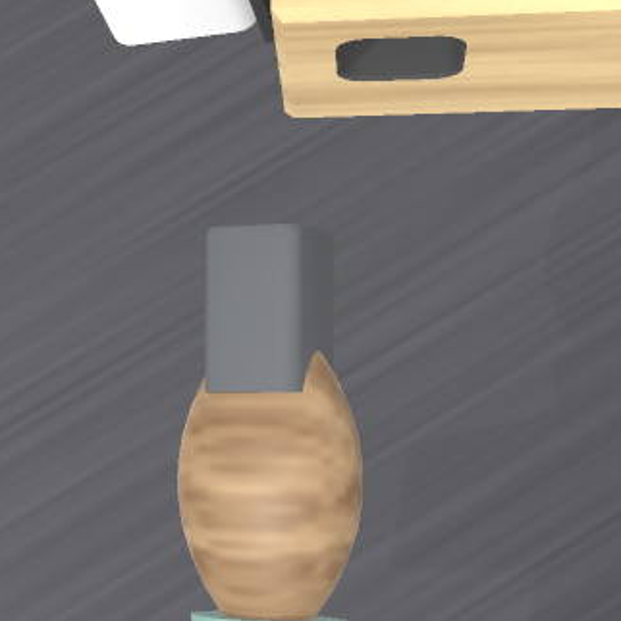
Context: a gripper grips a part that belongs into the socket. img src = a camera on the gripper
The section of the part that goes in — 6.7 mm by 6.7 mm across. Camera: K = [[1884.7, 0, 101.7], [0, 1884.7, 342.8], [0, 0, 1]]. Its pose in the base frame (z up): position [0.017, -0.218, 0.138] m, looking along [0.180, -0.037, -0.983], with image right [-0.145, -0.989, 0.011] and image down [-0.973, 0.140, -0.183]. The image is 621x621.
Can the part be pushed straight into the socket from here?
No. Swing the part's tail end 9 deg toward the viewer, pivoting on its tip. Roll it 23 deg clockwise, as seen from its tail end. Shift the part 8.3 mm to the right and 0.6 mm toward the viewer. Then slide it straight in.
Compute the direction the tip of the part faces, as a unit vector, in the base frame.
[0.98, -0.15, 0.14]
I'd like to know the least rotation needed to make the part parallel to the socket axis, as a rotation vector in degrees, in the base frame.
[1, 9, 0]
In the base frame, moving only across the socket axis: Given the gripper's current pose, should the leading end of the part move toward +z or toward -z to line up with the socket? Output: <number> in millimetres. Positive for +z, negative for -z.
1.7
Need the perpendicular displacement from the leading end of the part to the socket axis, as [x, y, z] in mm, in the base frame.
[-1.3, -8.1, 1.7]
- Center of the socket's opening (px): (400,59)
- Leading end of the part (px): (270,230)
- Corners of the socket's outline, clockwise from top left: (339,41), (463,36), (458,77), (340,81)
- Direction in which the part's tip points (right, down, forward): [0.01, -1.00, 0.04]
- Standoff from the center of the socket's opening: 10.9 mm
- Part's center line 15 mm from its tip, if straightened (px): (272,464)
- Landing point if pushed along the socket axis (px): (269,66)
